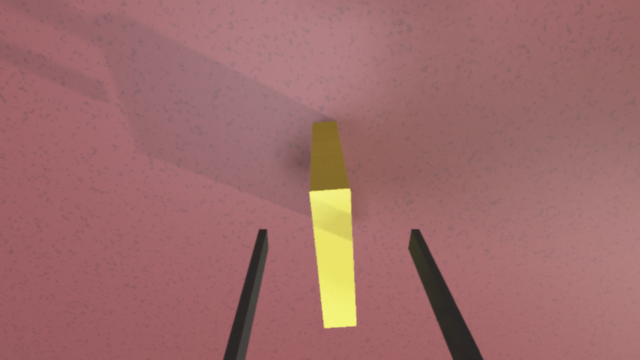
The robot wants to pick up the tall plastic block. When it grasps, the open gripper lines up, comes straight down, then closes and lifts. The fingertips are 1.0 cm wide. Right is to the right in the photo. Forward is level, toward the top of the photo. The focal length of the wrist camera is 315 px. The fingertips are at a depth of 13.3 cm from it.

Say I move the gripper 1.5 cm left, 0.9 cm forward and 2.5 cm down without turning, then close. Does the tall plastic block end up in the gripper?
Yes

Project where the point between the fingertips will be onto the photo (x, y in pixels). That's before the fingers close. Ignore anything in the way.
(305, 192)

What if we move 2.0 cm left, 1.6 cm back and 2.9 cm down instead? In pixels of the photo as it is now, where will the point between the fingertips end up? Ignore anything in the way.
(296, 229)

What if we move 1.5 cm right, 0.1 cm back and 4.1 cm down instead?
(360, 193)

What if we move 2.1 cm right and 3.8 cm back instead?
(381, 303)

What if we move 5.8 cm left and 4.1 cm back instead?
(215, 308)

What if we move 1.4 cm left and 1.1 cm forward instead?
(305, 218)

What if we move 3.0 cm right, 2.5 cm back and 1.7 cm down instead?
(394, 256)

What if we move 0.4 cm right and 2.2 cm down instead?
(343, 210)
